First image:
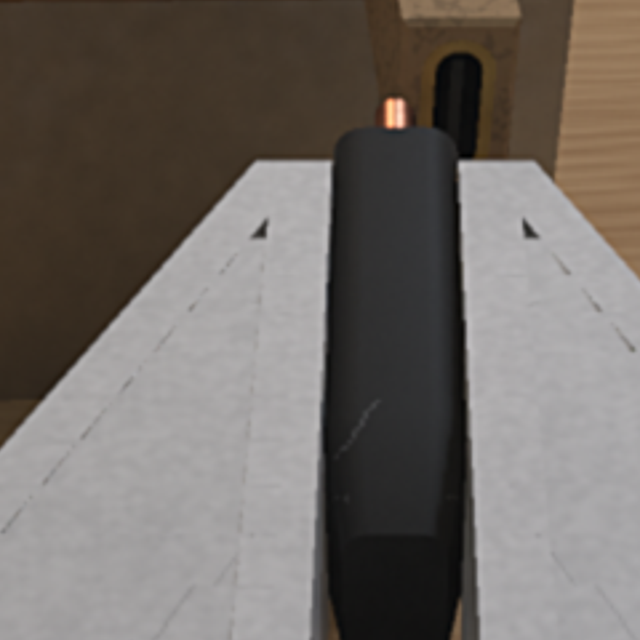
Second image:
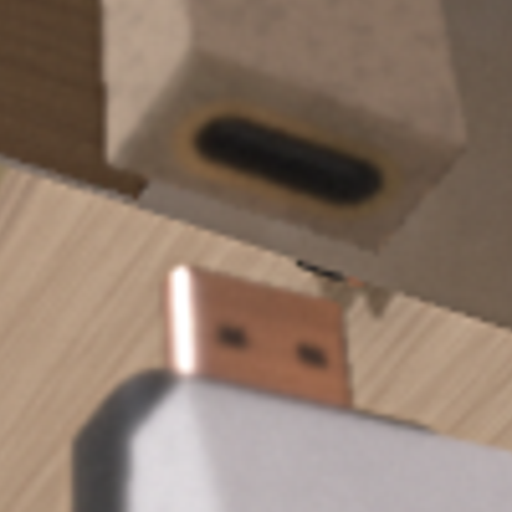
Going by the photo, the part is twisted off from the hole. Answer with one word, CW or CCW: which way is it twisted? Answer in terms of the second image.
CCW
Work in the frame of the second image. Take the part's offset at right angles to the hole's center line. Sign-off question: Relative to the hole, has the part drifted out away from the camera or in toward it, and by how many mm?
Out away from the camera, 4 mm
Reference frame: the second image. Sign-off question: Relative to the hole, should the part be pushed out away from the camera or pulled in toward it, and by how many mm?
In toward the camera, 4 mm
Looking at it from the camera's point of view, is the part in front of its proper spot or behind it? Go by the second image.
behind
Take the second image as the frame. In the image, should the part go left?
No
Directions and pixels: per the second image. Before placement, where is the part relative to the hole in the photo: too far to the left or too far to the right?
It's too far to the left.
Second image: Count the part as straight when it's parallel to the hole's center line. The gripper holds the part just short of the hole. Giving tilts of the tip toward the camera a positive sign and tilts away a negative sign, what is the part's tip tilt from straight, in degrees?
+5.7°
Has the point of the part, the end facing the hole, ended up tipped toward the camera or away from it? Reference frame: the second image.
Toward the camera
